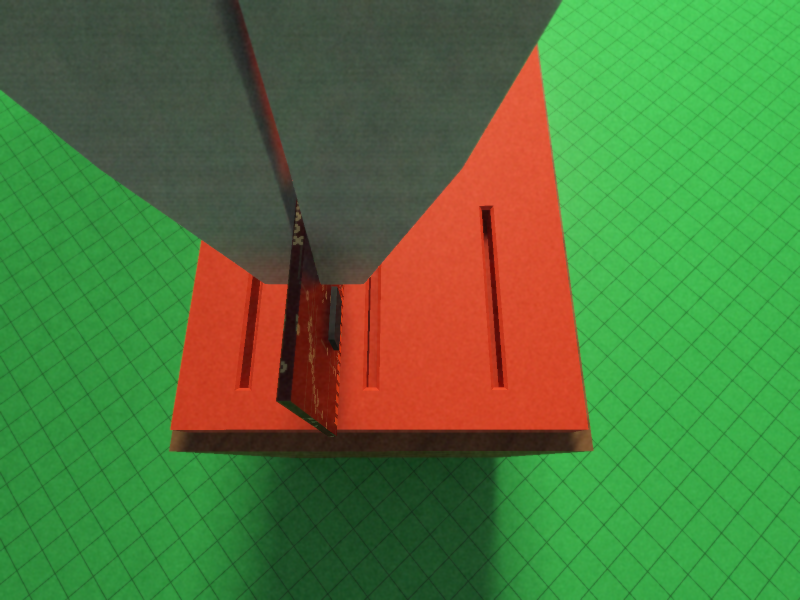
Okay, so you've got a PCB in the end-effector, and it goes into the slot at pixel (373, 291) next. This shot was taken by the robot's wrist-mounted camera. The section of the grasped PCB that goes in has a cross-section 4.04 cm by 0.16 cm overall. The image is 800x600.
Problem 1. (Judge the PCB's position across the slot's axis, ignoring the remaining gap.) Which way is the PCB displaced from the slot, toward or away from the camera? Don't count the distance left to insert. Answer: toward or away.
toward
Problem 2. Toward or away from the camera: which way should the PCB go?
Away from the camera
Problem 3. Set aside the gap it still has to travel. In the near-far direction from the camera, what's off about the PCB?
It's too near the camera.
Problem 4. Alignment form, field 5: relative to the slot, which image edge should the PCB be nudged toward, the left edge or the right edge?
Right edge
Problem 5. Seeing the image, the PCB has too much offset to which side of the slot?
The left
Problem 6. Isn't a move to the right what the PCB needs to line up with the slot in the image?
Yes
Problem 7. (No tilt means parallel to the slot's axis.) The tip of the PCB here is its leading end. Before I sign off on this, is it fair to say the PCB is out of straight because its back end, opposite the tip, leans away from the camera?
Yes
